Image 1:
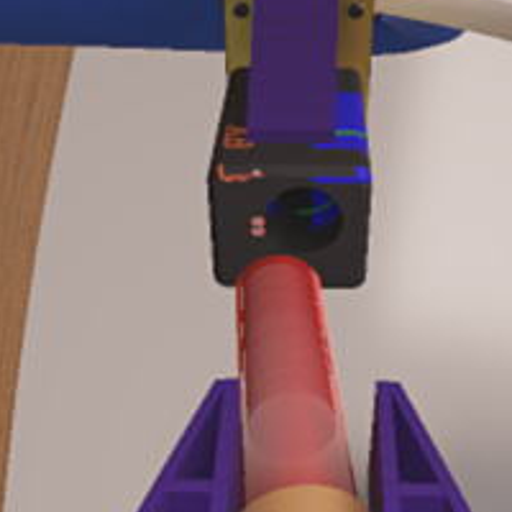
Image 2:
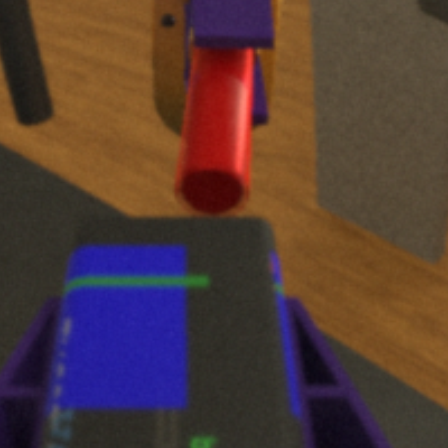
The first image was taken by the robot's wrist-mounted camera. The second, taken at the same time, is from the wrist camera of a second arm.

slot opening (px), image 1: [303, 220]
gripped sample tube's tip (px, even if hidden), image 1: [277, 289]
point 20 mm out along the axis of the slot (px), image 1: [302, 278]
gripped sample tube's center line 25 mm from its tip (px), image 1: [286, 377]
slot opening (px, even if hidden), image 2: [193, 276]
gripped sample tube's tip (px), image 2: [211, 195]
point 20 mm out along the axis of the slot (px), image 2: [191, 205]
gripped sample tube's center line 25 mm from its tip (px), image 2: [217, 123]
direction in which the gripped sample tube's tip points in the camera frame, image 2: [-0.09, 0.81, -0.59]
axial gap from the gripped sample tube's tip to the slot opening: 0.0290 m
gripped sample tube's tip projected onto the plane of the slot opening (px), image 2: [217, 296]
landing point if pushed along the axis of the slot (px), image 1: [282, 203]

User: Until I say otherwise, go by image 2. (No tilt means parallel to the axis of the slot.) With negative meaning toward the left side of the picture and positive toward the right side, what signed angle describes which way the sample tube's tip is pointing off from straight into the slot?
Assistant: -5°

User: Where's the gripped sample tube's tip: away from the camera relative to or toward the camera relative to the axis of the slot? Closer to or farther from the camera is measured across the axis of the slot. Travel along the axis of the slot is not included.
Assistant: away

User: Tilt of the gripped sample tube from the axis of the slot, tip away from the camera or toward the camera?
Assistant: away
